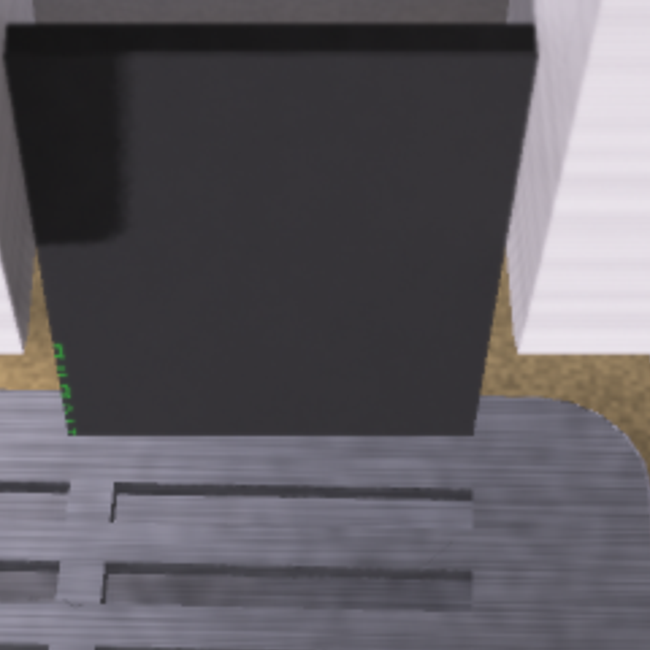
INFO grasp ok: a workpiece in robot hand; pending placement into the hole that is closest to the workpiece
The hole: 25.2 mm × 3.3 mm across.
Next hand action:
Swing the workpiece's back end 3 deg left, pivoting on its leading end. Roll it 3 deg clockwise, as seen from its back end. Move the workpiece 1.1 mm toward the camera. Then guide it straight in.

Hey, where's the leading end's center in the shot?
(270, 423)

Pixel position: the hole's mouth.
(286, 586)

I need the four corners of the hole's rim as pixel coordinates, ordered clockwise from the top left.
(105, 561), (473, 569), (473, 612), (100, 604)

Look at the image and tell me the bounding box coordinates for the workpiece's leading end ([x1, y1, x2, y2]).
[68, 408, 472, 438]

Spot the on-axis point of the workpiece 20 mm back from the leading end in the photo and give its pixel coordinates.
(270, 208)

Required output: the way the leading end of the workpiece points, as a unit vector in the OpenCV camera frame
[0.00, 0.52, 0.85]

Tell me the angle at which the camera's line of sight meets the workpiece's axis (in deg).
33

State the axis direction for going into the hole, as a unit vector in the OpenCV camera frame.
[0.06, 0.52, 0.85]

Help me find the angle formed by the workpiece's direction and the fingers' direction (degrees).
0

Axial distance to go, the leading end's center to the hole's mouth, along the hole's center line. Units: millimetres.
18.5 mm

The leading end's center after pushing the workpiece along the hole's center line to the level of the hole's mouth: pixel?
(285, 571)

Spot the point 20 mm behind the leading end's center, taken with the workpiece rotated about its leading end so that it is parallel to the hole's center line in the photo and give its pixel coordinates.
(248, 207)

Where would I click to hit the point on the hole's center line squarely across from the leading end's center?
(271, 439)
